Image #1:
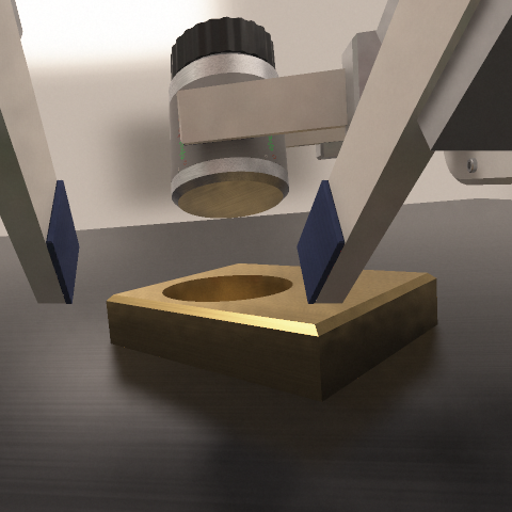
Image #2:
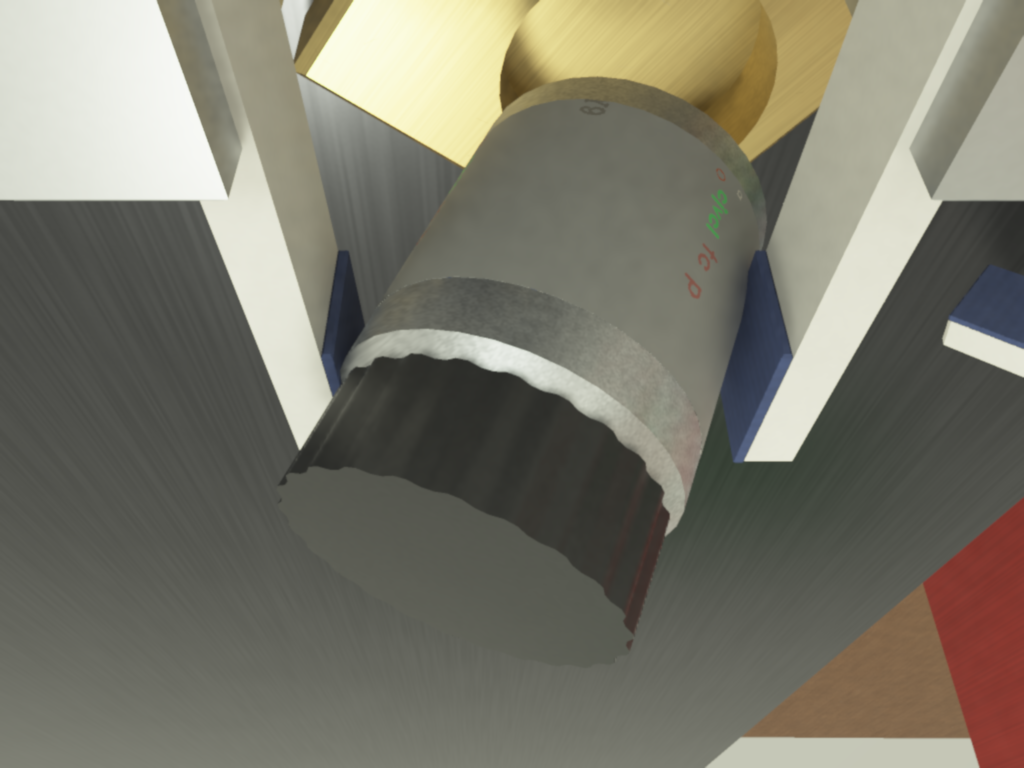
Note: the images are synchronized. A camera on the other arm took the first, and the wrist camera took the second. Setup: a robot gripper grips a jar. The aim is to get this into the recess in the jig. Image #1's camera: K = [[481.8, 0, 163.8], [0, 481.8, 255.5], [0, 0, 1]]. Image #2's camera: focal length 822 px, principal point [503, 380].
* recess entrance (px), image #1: [226, 286]
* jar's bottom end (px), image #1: [229, 201]
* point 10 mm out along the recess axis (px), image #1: [224, 255]
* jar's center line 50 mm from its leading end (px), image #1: [221, 64]
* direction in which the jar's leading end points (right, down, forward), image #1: [0.02, 0.97, -0.25]
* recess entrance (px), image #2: [635, 90]
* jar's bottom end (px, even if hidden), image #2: [620, 198]
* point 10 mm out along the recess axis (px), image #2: [642, 133]
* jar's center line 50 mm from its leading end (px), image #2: [465, 537]
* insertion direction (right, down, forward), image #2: [0.00, -0.82, 0.58]
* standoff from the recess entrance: 26.5 mm
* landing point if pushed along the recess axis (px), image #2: [605, 73]
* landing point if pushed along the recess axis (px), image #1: [235, 283]

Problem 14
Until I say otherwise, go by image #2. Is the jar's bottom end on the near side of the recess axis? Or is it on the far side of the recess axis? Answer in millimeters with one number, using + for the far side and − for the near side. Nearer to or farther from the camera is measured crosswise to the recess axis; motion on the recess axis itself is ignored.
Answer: -3.8

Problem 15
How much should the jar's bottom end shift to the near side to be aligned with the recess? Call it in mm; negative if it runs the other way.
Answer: -3.8

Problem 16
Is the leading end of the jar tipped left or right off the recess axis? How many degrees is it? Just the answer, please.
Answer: right, 21 degrees

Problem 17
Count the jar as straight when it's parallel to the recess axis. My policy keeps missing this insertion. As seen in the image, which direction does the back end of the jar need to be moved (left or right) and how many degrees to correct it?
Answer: Right, 21 degrees
